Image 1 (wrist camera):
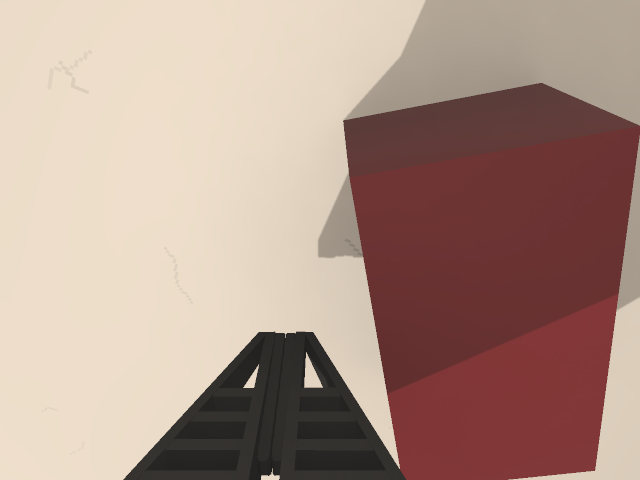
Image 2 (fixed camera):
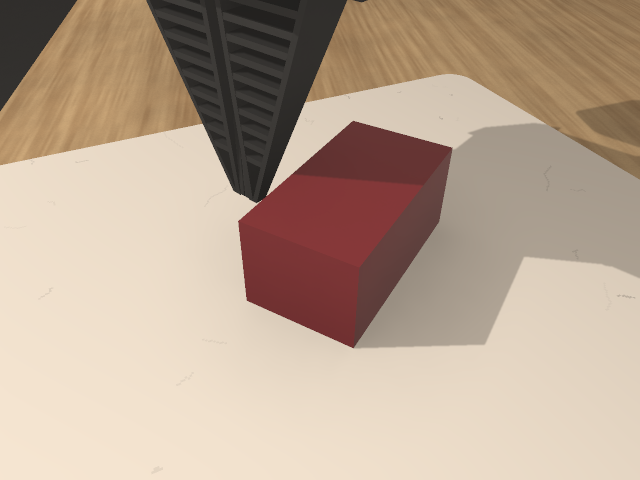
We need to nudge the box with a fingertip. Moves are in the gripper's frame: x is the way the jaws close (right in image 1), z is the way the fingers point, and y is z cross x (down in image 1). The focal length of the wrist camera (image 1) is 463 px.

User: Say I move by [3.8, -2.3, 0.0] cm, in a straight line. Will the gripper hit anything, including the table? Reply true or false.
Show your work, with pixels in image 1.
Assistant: Path of the gripper's tip: [286, 340] to [477, 244]
Height above the table: 1.6 cm to 1.6 cm
After 0.9 cm, a finger hits the box at [384, 363].
Answer: true

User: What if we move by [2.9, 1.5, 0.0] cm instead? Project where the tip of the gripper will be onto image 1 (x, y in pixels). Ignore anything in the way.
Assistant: [417, 389]

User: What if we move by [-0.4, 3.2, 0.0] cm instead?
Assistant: [276, 440]

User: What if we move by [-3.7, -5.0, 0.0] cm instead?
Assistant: [52, 108]
